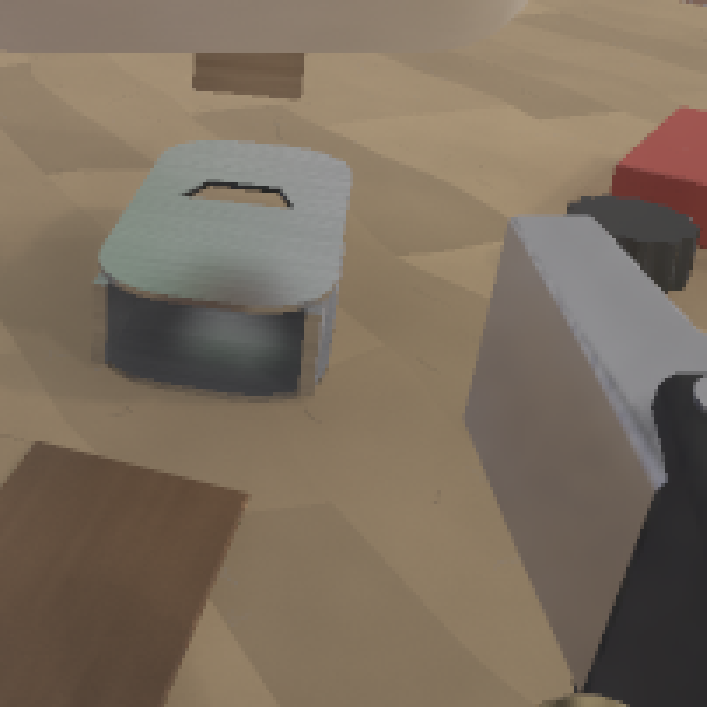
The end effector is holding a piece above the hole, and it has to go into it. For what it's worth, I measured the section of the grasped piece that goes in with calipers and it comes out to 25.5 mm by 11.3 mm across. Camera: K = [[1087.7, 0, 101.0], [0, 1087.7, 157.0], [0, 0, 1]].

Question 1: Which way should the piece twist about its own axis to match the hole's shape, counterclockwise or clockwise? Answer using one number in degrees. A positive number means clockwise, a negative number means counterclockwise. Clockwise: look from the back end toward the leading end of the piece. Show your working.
Across its leading end, its midline runs from (201, 84) to (299, 93)
Matched to the hole, that would run from (201, 84) to (299, 93)
So it's rolled about 0°
Final answer: 0

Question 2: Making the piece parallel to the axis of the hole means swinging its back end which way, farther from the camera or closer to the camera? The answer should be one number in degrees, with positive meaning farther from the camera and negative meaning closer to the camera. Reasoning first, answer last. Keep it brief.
If it were straight, the piece would be seen about 74° from end-on
It's seen about 74° from end-on
Its back end leans 74 - 74 = 0°
Final answer: 0
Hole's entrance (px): (241, 192)
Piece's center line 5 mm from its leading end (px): (251, 68)
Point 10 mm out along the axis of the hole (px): (243, 154)
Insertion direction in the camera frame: [-0.02, 0.94, 0.34]
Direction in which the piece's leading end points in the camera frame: [-0.02, 0.94, 0.34]
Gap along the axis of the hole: 25.8 mm
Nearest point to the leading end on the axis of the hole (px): (248, 91)
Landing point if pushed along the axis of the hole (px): (242, 189)
